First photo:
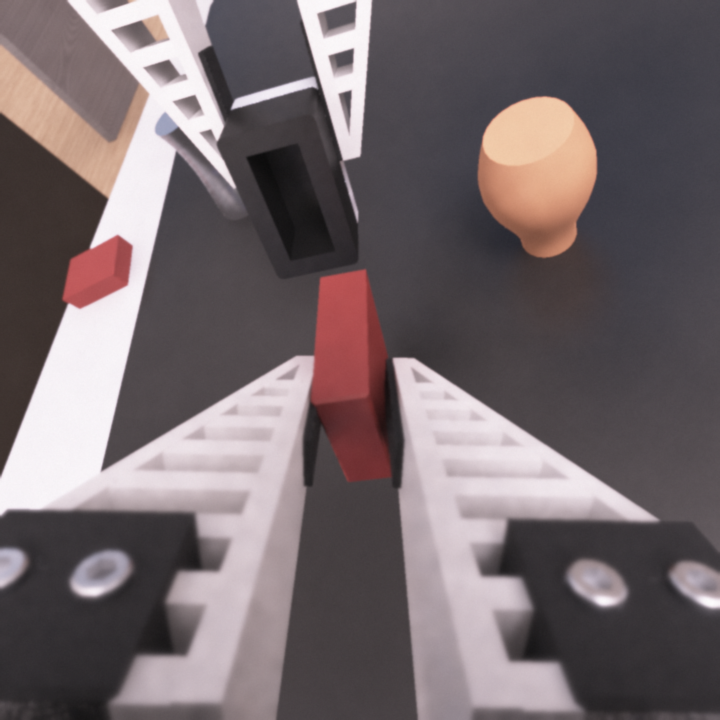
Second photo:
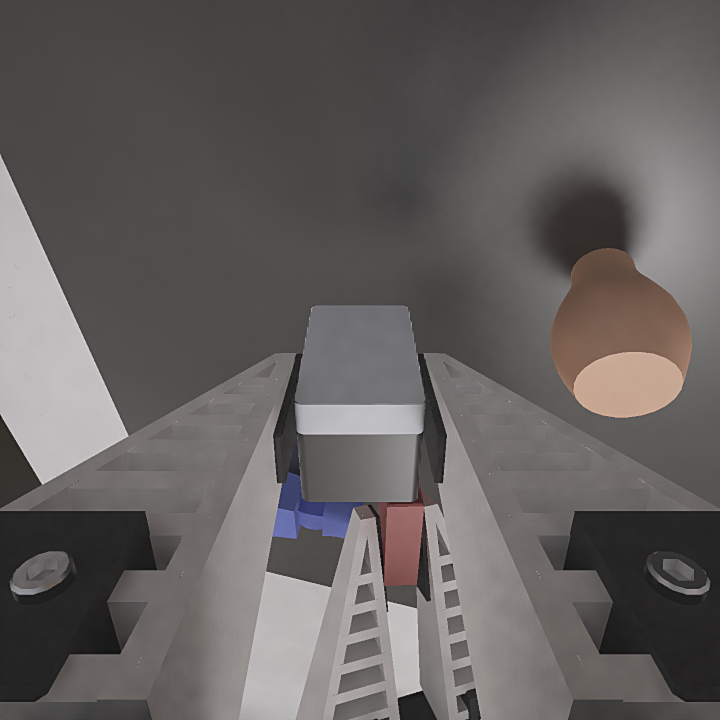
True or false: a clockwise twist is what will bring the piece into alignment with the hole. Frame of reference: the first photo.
False

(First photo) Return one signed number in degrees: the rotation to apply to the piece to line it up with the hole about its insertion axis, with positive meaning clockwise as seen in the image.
-2

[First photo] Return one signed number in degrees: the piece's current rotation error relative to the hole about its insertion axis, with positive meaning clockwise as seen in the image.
2

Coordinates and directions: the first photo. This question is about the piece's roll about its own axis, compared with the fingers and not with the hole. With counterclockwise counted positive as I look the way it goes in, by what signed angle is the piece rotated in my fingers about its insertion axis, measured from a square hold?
13°

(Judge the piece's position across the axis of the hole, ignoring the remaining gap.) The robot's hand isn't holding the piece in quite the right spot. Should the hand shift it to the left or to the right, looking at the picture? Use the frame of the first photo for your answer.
It should shift it to the left.

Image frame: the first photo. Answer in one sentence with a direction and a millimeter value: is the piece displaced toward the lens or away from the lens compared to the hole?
It is displaced 11.5 mm away from the lens.
